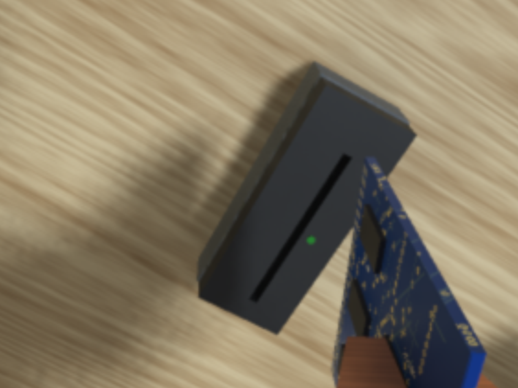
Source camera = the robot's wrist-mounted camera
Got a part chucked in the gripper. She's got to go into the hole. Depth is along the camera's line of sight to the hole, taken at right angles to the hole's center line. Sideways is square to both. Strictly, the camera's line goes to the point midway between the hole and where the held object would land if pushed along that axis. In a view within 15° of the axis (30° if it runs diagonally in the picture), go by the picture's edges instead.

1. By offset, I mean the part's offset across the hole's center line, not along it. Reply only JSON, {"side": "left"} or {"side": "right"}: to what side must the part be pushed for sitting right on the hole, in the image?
{"side": "left"}
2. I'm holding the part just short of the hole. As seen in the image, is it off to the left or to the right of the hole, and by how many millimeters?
To the right, 8.9 mm
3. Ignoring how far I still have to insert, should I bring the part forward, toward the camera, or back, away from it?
I should bring it back.
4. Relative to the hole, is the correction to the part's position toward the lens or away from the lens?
Away from the lens
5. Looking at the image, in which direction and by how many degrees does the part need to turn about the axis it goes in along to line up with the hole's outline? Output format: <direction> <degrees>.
clockwise 26
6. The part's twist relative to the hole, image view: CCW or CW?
CCW
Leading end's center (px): (350,271)
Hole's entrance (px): (297,232)
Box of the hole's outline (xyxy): [248, 153, 352, 303]
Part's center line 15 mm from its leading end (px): (363,309)
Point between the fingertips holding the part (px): (388,365)
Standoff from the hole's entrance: 48.4 mm
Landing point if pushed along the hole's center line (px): (321,184)
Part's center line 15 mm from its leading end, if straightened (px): (363,309)
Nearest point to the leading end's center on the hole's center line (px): (318,328)
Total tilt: 0°
